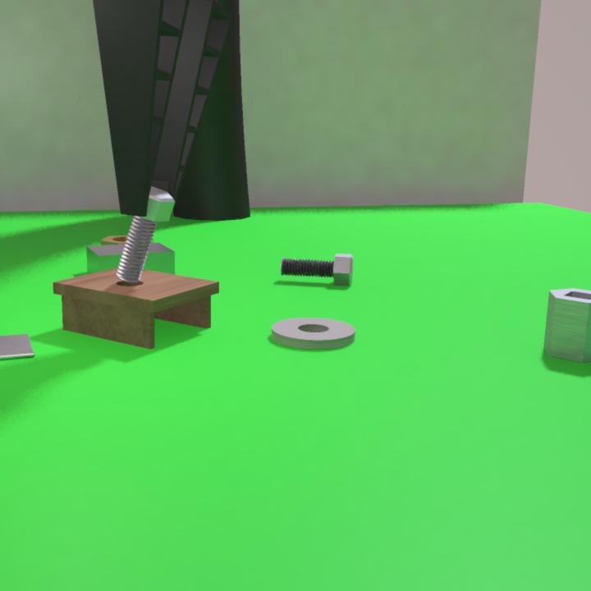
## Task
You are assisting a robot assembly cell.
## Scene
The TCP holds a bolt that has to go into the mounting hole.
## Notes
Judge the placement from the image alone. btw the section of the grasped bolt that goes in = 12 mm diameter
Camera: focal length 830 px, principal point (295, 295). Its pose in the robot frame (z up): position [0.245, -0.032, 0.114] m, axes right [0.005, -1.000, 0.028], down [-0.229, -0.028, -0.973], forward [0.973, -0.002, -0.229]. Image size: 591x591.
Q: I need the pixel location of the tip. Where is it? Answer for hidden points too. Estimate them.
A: (127, 278)
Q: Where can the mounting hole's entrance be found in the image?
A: (129, 283)
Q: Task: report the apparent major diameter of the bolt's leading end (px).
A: 24 px
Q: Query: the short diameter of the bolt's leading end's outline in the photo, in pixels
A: 8 px
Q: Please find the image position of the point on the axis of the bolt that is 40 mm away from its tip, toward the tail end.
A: (150, 202)
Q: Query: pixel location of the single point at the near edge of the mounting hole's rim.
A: (129, 286)
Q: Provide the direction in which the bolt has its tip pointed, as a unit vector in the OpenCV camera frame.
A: [-0.34, 0.89, 0.31]
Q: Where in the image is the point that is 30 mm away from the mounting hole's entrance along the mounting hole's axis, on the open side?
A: (128, 222)
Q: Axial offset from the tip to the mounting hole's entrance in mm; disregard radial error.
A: 2.9 mm
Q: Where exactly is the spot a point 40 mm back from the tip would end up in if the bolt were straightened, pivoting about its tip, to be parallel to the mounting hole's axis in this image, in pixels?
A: (125, 196)
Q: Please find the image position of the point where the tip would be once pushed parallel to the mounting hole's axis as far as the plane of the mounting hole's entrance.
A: (127, 284)
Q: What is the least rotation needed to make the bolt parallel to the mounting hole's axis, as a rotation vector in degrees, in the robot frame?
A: [-18, 5, 0]
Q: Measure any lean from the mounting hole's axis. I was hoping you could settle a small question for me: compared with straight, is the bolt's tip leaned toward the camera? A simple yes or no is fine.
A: No
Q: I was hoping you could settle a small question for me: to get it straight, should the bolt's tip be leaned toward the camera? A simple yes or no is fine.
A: Yes
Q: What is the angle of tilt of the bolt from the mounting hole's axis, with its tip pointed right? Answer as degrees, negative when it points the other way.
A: -17
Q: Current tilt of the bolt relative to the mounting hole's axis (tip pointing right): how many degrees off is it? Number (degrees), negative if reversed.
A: -17
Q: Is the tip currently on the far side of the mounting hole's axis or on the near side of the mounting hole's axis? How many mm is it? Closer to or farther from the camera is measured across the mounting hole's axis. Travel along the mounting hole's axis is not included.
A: Can't tell exactly from this view: probably between 4.0 mm to the near side and 7.0 mm to the far side. I'd look again from closer, or from another side.
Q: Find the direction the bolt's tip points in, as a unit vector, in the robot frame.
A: [0.09, 0.31, -0.95]
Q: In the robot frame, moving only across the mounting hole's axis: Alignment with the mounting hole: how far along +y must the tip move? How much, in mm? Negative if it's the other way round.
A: -0.7
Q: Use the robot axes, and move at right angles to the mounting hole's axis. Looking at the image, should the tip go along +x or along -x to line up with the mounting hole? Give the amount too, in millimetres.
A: +x, 1.9 mm
